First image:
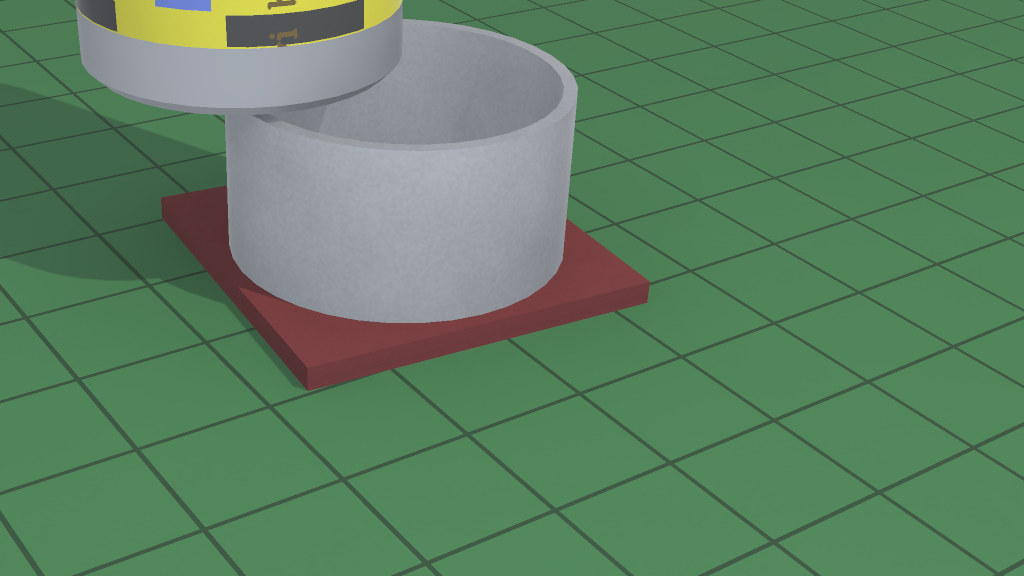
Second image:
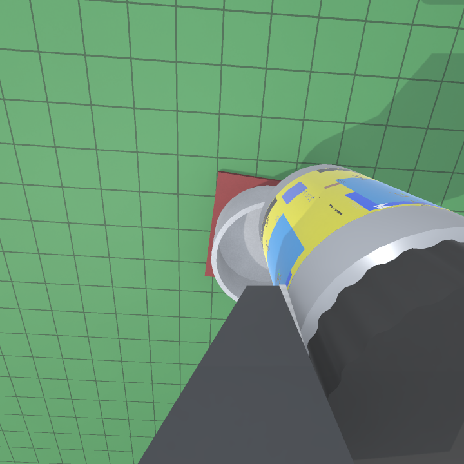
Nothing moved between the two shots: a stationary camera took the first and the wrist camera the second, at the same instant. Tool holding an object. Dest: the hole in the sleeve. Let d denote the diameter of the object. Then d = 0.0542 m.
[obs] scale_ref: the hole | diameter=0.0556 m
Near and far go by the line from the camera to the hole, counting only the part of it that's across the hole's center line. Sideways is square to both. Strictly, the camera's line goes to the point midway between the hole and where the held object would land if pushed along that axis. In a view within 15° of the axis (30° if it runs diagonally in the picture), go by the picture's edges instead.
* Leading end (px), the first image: (244, 60)
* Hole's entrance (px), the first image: (402, 78)
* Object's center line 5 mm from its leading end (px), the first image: (243, 32)
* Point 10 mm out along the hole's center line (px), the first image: (404, 22)
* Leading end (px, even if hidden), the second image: (316, 223)
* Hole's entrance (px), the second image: (272, 260)
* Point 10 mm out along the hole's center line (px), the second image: (275, 270)
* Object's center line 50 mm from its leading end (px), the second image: (366, 280)
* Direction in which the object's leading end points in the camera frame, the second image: [-0.02, -0.38, 0.92]
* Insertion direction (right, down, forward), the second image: [0.00, -0.39, 0.92]
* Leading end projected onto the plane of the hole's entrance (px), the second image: (316, 222)
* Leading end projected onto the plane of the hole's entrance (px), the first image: (244, 64)
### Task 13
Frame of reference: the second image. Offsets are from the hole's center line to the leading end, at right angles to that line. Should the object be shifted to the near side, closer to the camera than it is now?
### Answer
No
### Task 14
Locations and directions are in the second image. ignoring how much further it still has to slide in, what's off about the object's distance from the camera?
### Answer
it's too close
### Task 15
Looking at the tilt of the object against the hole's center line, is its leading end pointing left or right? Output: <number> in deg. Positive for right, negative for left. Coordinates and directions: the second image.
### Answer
-1
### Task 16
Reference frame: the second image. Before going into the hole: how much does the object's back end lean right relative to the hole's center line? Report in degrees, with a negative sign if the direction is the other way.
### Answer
1
